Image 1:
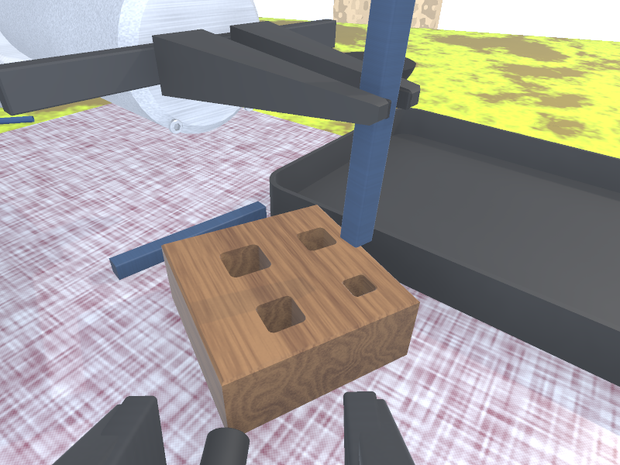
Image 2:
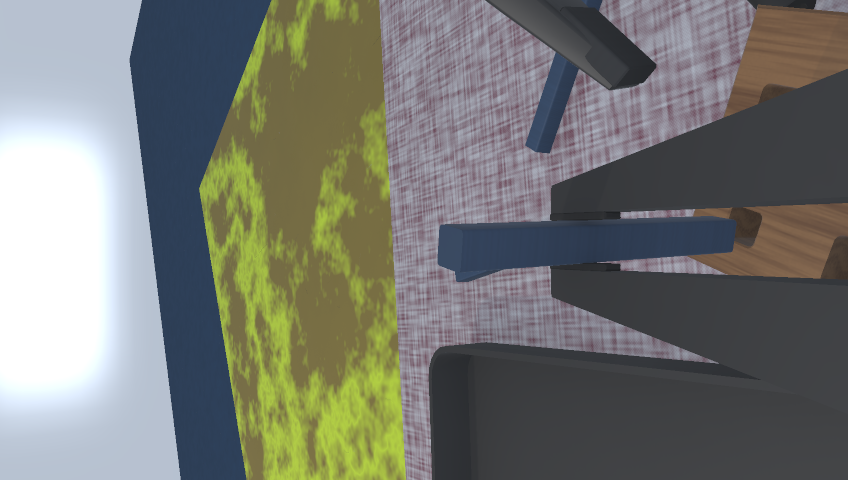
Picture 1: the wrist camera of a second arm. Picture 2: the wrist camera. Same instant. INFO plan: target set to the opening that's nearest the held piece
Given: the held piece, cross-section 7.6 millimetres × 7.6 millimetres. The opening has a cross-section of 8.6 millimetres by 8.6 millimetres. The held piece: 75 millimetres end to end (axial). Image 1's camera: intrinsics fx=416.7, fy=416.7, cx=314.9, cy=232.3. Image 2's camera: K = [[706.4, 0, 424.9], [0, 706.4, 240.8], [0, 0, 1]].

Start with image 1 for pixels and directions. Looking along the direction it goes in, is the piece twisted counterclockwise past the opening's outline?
Yes.
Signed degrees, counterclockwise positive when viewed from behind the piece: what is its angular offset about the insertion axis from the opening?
+10.2
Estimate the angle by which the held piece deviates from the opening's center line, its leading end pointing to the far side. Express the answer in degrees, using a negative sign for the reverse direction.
-1.5
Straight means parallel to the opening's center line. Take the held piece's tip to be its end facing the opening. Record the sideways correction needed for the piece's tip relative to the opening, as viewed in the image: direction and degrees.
Right, 1.8°
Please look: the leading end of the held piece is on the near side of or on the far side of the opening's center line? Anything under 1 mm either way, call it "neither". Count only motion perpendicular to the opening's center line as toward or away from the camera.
far side
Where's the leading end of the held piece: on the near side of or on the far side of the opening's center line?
far side
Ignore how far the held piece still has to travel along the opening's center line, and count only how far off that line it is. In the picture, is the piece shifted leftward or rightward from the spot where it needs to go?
It's shifted leftward.
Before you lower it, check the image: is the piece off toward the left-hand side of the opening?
Yes
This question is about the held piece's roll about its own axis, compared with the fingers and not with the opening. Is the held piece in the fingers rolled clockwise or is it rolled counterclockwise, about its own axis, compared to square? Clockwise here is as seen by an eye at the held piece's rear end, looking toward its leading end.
clockwise
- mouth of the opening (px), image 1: (359, 284)
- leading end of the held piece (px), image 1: (355, 238)
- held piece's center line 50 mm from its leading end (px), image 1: (381, 73)
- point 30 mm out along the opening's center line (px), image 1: (369, 205)
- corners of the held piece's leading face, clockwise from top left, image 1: (338, 236), (356, 229), (372, 240), (355, 248)
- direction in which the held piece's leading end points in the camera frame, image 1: [-0.07, 0.83, 0.55]
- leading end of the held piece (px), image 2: (720, 234)
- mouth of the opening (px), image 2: (741, 225)
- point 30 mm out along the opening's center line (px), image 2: (660, 224)
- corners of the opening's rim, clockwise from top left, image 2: (732, 203), (762, 214), (751, 248), (721, 236)
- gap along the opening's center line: 15.1 mm
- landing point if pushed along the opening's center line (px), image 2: (759, 234)
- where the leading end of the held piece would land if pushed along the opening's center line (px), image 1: (351, 274)
